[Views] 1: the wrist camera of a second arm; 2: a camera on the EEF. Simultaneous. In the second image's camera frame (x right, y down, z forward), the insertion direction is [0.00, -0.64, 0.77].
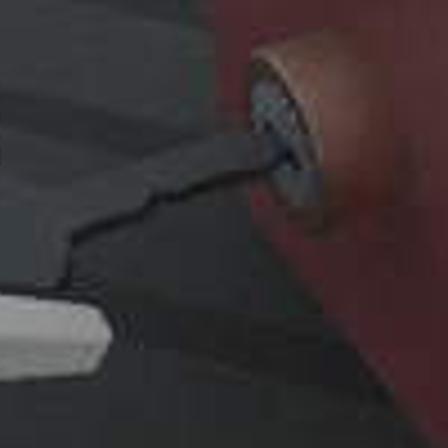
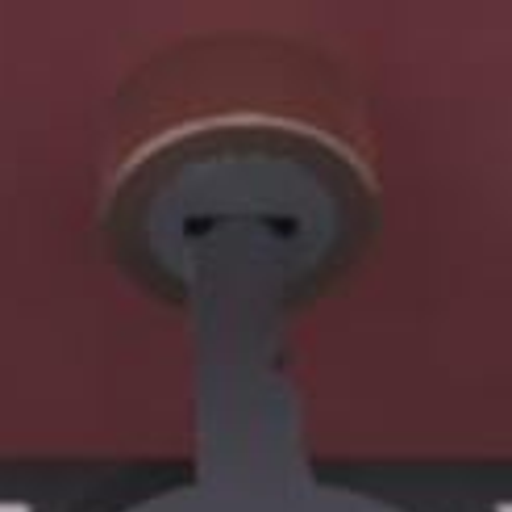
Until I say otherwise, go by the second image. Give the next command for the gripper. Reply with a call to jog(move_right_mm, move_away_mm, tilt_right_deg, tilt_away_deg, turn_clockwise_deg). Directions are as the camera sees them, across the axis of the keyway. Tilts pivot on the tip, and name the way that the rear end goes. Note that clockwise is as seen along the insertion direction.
jog(0.0, 0.0, 0, 0, 0)
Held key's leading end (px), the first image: (280, 146)
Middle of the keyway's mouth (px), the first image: (281, 145)
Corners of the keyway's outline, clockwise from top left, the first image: (263, 116), (299, 158), (300, 175), (265, 133)
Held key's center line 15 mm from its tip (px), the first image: (145, 192)
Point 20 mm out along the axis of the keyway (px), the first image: (99, 207)
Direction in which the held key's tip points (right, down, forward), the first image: [0.84, -0.31, 0.45]
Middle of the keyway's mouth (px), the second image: (240, 225)
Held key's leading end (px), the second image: (240, 227)
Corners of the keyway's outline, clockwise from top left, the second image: (184, 214), (298, 214), (296, 236), (183, 236)
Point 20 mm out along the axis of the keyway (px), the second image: (256, 441)
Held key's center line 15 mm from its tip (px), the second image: (252, 384)
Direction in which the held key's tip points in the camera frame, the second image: [0.00, -0.64, 0.77]
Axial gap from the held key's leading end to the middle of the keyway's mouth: 0.2 mm
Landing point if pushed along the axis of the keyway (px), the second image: (240, 225)
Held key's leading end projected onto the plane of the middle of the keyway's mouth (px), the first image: (281, 145)
